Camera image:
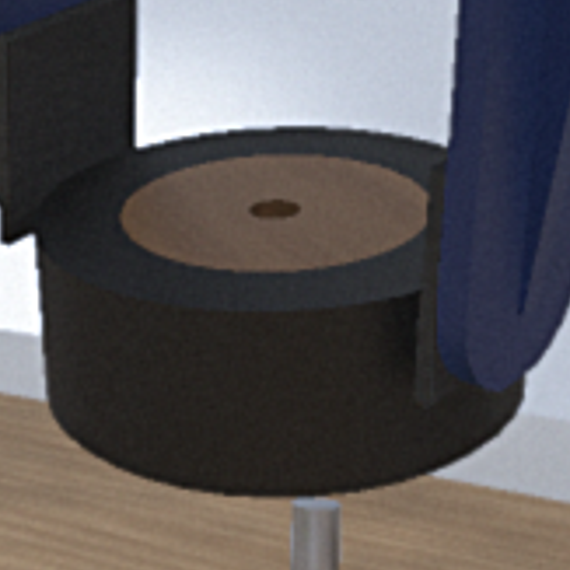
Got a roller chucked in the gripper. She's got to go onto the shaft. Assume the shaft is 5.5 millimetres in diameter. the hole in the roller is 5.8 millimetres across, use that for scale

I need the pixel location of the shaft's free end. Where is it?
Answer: (316, 503)
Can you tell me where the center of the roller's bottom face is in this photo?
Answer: (282, 384)
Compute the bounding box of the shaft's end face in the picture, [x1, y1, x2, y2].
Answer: [291, 498, 341, 509]
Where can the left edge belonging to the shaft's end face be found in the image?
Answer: (291, 502)
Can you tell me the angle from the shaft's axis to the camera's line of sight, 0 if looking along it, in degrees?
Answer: 77°
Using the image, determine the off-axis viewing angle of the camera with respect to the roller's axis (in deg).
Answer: 63°
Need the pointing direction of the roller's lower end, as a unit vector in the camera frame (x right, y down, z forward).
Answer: [0.09, 0.94, 0.33]
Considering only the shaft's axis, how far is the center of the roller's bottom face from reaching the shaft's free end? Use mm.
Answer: 12.0 mm
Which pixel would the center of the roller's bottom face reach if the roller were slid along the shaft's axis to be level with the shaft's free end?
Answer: (279, 487)
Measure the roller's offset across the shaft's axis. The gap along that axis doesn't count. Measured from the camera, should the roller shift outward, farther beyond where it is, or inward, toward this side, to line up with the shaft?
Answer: Inward
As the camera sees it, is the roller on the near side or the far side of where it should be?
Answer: the far side
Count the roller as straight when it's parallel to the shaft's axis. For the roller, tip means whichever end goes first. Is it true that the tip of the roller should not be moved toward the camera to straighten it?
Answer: No
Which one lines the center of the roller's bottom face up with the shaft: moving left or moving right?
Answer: right
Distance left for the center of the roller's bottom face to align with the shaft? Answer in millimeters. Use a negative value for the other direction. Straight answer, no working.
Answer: -4.2
